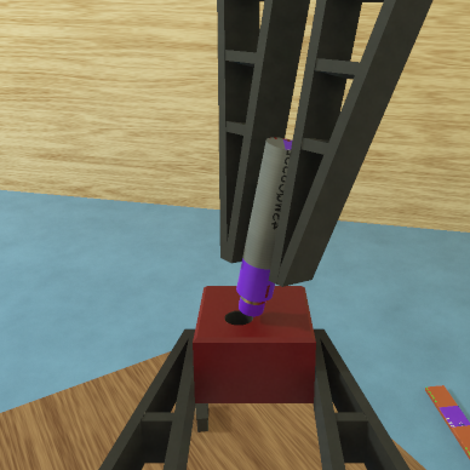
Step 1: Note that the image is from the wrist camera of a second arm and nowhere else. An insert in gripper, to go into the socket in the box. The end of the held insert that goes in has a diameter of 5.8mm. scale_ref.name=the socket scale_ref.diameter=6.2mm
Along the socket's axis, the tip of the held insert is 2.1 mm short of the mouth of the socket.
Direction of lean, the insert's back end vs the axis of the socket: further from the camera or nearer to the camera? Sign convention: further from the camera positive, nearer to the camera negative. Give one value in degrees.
-4.7

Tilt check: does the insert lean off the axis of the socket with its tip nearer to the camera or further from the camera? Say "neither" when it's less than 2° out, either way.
Further

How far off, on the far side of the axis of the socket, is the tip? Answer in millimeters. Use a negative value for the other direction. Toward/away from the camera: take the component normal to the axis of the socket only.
0

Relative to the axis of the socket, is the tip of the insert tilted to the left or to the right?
Left
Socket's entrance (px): [239, 317]
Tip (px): [250, 309]
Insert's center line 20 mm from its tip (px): [267, 231]
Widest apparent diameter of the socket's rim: 27 px
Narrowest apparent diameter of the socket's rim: 14 px
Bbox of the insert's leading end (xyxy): [238, 301, 263, 316]
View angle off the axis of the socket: 60.0°
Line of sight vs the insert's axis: 57.0°
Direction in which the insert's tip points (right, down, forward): [-0.18, 0.92, 0.36]
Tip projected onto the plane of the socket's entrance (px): [250, 317]
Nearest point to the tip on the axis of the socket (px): [238, 309]
